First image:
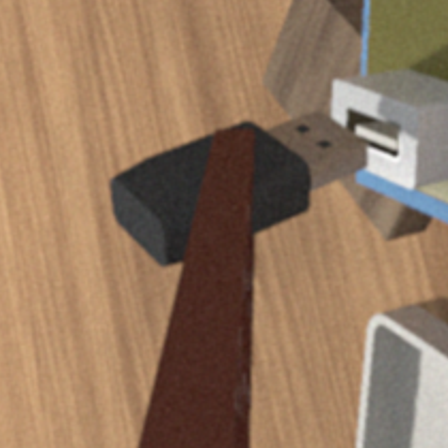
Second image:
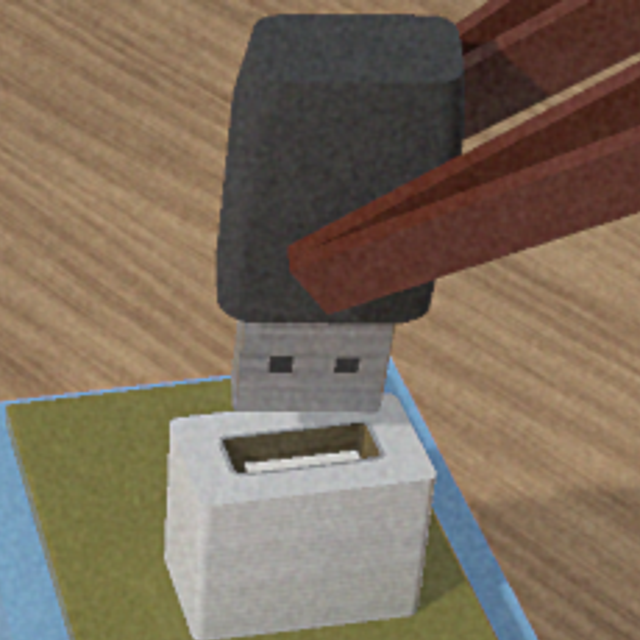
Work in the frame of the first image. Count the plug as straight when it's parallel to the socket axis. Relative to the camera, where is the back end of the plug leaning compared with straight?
Away from the camera
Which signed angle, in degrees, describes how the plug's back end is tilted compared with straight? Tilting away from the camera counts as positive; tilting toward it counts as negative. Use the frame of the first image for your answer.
+5°
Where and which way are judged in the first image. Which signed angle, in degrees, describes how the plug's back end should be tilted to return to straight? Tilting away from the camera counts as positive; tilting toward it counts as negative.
-5°
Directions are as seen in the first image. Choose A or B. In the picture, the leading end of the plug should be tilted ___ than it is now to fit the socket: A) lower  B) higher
A
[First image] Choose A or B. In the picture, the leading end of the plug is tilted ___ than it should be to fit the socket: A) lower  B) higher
B
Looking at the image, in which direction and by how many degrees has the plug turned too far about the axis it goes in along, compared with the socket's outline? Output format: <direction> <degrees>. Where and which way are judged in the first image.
clockwise 11
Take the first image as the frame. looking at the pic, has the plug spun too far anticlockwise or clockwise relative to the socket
clockwise
